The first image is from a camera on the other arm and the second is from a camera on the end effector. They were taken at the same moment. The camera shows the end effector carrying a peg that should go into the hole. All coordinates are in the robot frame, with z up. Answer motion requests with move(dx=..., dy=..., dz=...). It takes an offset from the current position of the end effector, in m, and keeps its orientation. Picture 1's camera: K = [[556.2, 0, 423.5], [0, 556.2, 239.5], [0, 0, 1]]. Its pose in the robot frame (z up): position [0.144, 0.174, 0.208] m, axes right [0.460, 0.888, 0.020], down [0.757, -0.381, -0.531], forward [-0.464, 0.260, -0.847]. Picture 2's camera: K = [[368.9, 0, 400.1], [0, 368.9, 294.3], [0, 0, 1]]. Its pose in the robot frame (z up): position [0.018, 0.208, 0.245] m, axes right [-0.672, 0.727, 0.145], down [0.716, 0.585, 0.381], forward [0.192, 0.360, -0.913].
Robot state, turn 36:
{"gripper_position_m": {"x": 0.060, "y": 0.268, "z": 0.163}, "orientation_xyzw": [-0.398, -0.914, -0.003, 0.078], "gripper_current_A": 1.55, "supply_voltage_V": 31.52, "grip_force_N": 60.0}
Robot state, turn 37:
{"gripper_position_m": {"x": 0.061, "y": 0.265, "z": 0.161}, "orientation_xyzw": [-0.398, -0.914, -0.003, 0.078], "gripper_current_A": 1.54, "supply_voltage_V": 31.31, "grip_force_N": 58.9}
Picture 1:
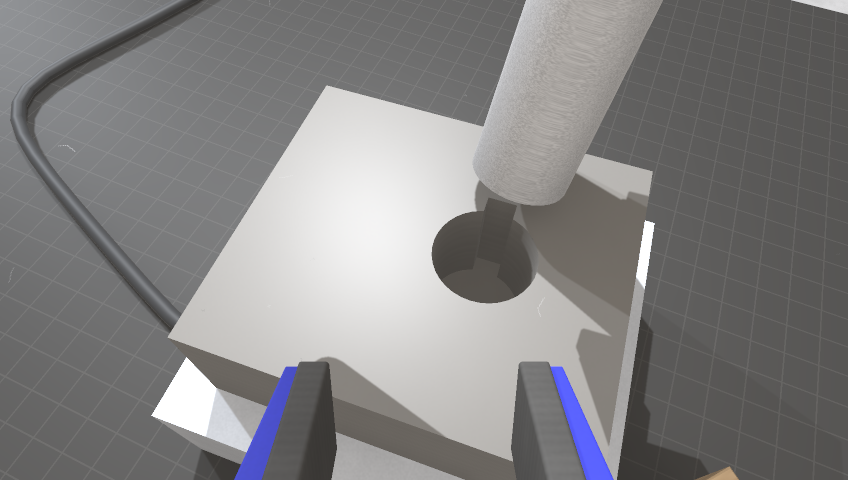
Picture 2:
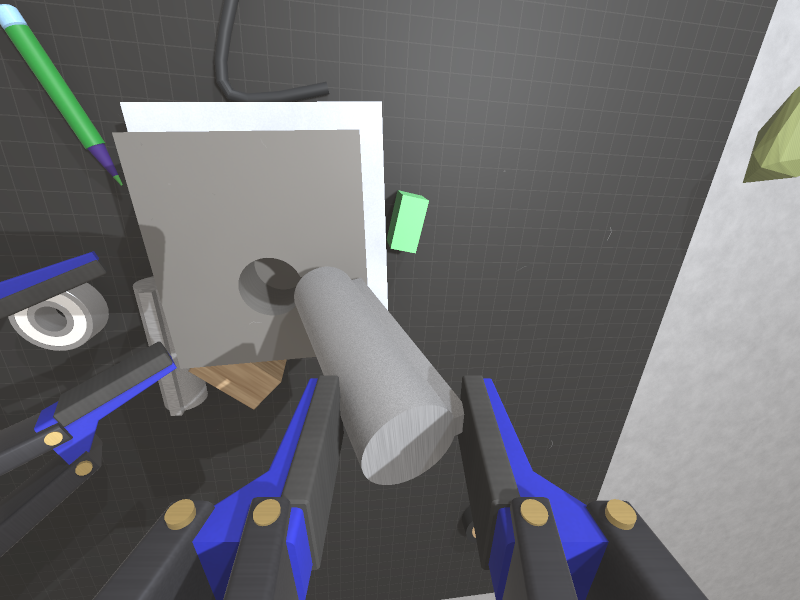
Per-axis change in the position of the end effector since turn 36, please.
{"x": 0.001, "y": -0.003, "z": -0.002}
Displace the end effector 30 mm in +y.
move(dx=0.000, dy=0.030, dz=0.000)
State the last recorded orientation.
[-0.398, -0.914, -0.003, 0.078]
